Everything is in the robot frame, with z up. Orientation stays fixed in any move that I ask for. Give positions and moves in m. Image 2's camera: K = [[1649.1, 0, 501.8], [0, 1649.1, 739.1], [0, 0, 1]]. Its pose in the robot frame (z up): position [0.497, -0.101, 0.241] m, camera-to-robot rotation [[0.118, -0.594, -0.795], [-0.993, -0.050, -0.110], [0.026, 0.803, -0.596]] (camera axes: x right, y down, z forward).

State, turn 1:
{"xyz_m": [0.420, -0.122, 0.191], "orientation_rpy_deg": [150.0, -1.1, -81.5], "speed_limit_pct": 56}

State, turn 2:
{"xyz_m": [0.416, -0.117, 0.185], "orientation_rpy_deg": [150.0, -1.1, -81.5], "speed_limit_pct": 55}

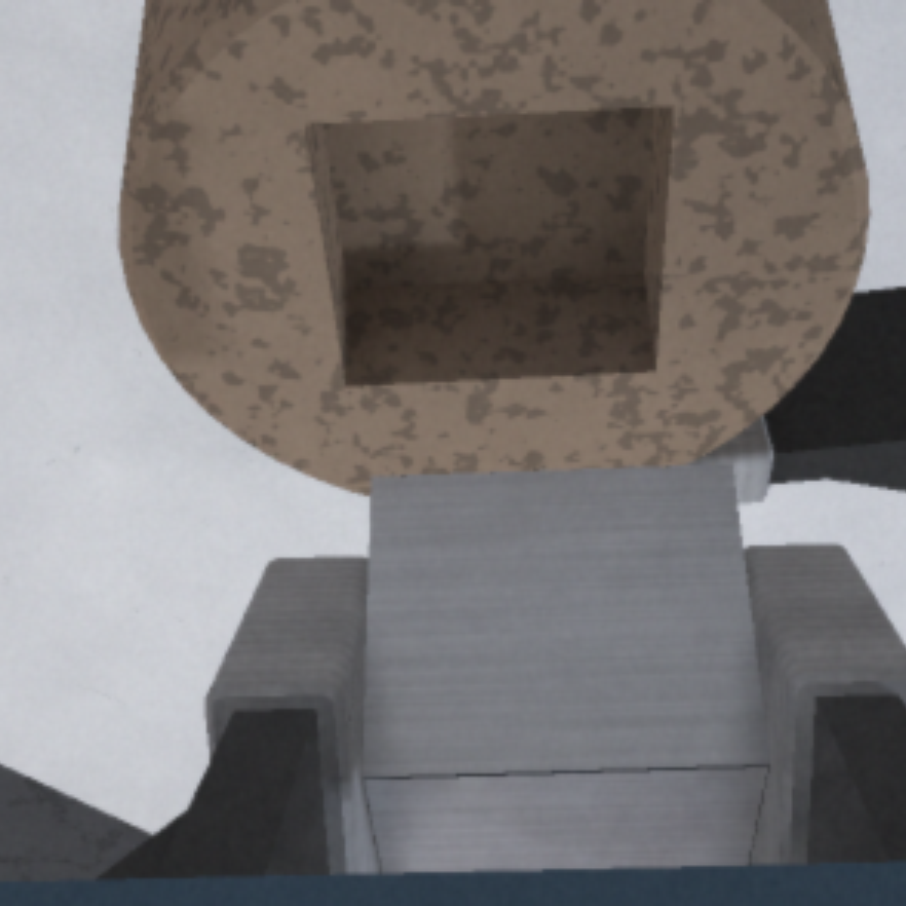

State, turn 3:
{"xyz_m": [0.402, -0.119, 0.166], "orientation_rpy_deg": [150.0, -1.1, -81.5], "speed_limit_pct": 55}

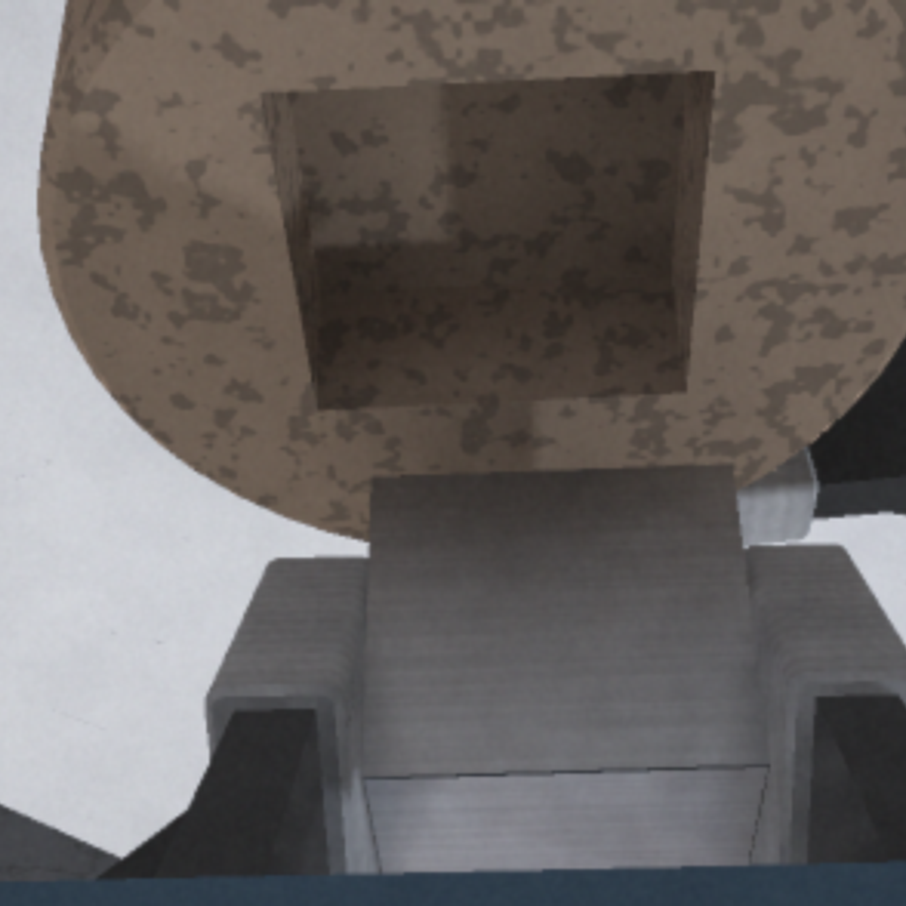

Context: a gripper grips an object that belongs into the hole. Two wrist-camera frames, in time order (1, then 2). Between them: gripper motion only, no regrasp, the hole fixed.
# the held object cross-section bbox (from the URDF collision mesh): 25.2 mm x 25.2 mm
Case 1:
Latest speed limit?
55%
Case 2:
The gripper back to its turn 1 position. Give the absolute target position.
[0.420, -0.122, 0.191]
